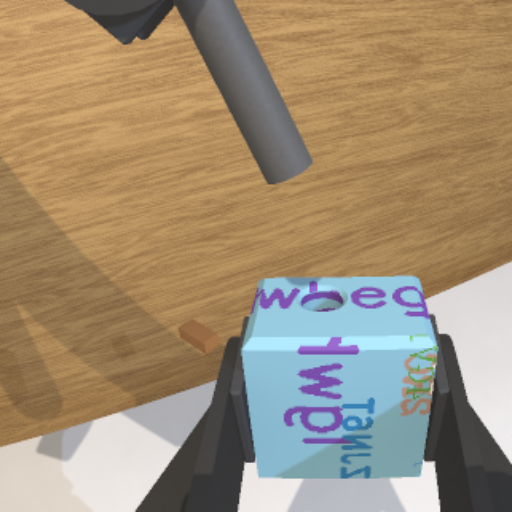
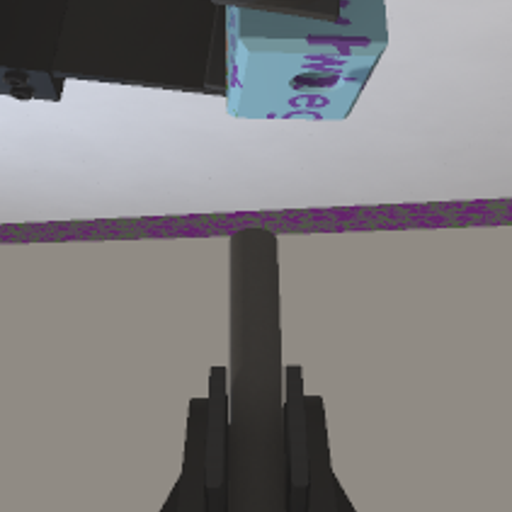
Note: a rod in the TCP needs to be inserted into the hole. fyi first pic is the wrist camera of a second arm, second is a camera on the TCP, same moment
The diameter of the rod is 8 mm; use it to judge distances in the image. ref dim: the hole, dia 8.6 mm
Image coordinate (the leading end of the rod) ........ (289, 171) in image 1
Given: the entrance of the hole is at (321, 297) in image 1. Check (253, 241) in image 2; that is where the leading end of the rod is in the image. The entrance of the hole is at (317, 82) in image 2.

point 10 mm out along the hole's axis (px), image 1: (320, 253)

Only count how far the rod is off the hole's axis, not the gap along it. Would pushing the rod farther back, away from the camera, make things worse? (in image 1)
No
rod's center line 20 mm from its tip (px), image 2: (255, 349)
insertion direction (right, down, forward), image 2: [0.01, -0.97, 0.24]
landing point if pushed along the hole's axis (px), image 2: (250, 72)
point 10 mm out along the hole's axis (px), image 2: (319, 134)

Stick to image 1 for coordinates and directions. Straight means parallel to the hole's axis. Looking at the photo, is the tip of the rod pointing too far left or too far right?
It's pointing too far right.

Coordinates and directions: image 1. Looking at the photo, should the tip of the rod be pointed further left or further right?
It should be pointed further left.

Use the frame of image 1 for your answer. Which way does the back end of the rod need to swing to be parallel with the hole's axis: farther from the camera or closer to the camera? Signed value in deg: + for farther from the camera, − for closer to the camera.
0
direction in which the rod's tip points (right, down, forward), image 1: [0.42, 0.84, 0.34]
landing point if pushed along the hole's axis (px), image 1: (298, 333)

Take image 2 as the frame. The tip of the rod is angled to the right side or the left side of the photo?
It is angled to the left side.

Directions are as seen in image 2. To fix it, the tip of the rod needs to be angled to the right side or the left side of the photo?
It needs to be angled to the right side.

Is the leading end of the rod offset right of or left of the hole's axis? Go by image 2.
left

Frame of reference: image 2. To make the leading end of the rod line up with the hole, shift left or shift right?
right

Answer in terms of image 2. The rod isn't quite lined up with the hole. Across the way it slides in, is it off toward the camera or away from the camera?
toward

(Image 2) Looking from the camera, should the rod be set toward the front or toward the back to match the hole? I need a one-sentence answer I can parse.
It should be set toward the back.
